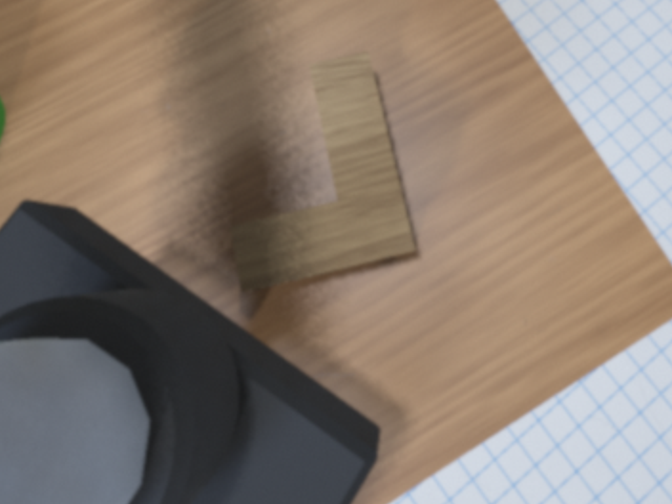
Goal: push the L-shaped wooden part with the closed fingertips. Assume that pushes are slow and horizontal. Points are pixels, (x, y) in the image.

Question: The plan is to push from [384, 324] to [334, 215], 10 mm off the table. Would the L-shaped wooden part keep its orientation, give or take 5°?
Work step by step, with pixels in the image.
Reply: In the image, it goes mostly up.
The center of mass is at [340, 187].
The push's line passes left of the center of mass.
Pushing up, left of the center of mass, turns it clockwise.
Answer: No.
